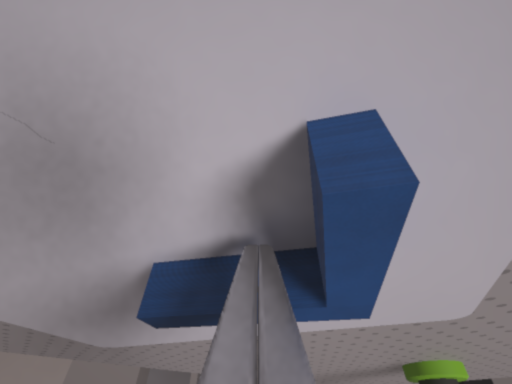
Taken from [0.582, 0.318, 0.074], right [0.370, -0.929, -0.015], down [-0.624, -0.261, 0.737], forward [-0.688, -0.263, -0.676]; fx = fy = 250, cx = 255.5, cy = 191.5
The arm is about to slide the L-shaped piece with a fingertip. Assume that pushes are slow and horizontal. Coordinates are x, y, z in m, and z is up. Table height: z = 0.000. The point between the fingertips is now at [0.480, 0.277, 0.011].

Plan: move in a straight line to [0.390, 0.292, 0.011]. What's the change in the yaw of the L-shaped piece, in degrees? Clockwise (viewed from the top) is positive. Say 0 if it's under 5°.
-22

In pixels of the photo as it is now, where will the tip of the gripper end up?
[192, 302]
